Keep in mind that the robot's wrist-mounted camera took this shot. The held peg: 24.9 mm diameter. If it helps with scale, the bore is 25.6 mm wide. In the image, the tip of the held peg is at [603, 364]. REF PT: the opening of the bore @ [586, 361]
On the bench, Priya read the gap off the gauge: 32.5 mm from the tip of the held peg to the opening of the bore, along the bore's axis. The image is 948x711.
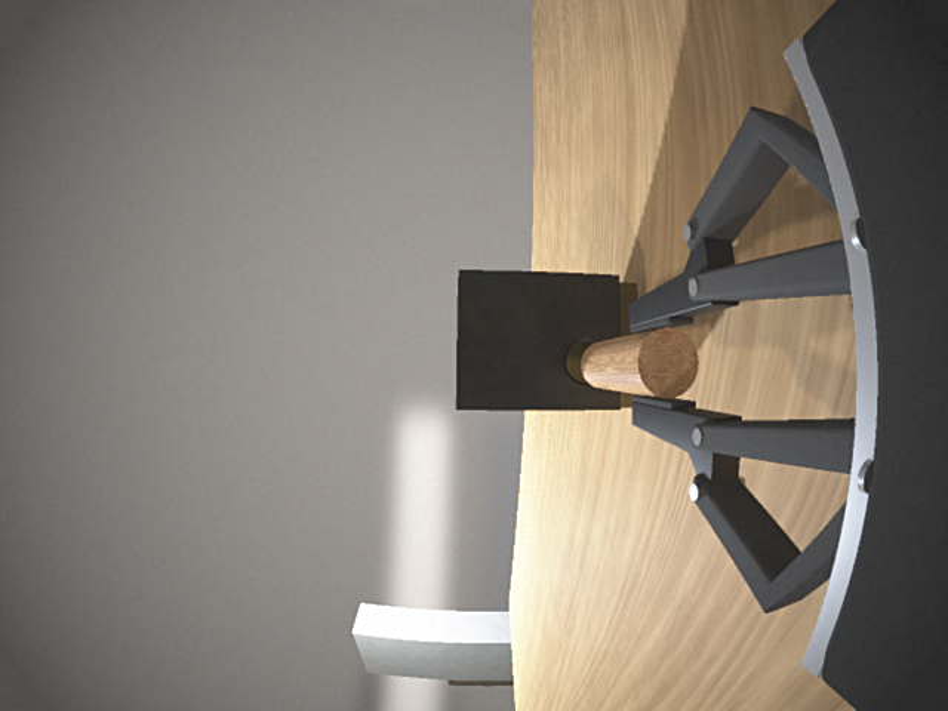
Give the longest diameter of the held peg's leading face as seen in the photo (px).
46 px
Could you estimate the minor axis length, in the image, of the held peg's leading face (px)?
43 px
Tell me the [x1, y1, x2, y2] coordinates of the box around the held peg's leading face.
[581, 341, 624, 387]
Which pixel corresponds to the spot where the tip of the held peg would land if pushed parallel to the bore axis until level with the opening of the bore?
[587, 365]
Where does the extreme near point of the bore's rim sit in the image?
[566, 362]
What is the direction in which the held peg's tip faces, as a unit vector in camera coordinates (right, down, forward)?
[0.01, 0.03, 1.00]
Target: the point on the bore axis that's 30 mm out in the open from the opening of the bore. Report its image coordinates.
[601, 360]
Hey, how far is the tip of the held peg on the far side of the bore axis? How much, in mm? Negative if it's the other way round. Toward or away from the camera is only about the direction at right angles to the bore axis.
0.2
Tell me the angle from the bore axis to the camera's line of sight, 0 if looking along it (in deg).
15 degrees
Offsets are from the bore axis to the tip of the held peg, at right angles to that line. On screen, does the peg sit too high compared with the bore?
No
